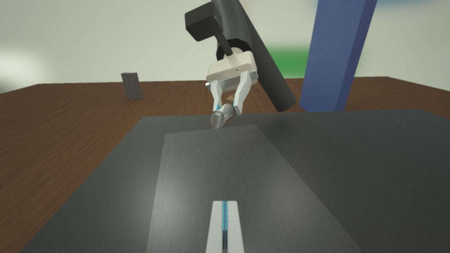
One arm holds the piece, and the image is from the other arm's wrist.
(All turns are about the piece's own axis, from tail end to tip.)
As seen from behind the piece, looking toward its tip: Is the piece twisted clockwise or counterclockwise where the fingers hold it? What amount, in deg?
counterclockwise, 31 deg
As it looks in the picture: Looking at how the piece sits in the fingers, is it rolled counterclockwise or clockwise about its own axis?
clockwise
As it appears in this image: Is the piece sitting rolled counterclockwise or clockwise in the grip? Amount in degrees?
clockwise, 31 deg
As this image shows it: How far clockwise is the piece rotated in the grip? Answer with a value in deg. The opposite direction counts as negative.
+31
